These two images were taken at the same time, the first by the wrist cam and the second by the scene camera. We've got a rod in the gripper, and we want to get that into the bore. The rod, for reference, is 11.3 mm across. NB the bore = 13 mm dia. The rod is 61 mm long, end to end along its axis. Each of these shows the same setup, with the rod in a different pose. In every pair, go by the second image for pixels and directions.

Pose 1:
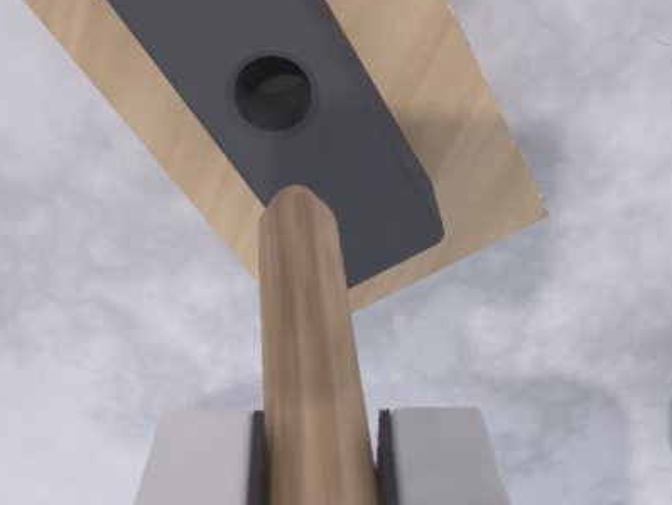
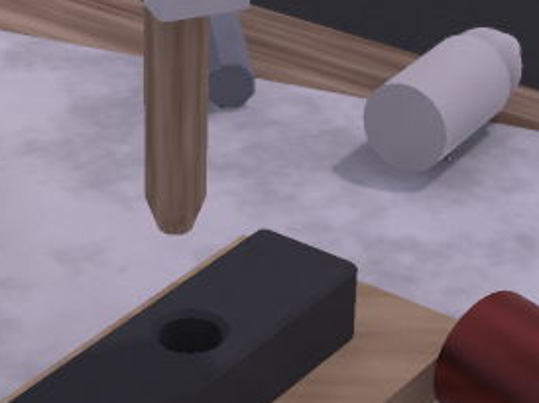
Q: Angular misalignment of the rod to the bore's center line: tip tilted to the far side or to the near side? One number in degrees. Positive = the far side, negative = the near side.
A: 2
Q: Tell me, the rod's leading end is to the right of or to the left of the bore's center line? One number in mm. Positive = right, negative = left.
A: -2.8

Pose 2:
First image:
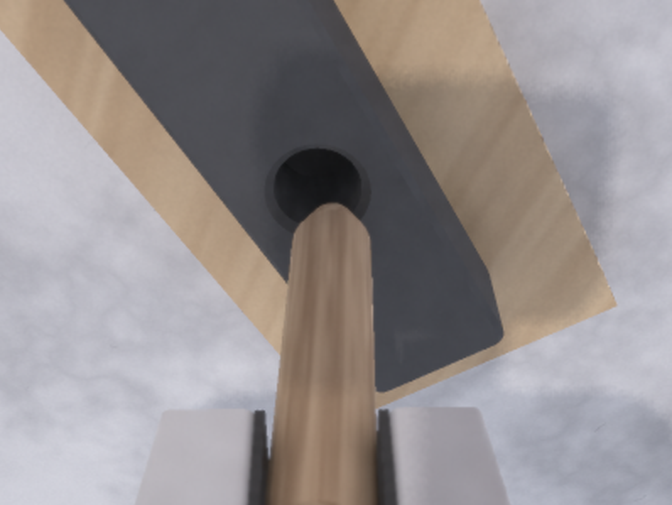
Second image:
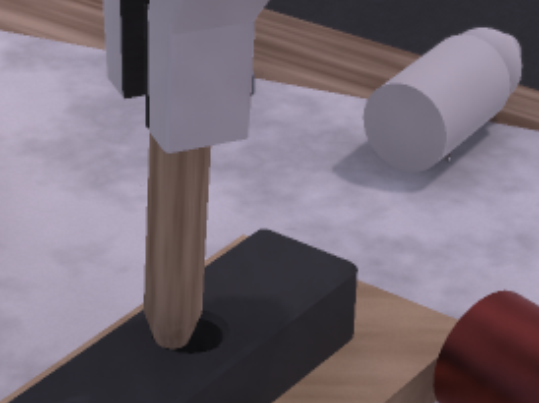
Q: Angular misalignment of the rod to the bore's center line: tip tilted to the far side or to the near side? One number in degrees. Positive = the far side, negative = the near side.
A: -3
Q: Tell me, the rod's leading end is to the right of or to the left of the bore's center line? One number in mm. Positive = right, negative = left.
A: -3.7
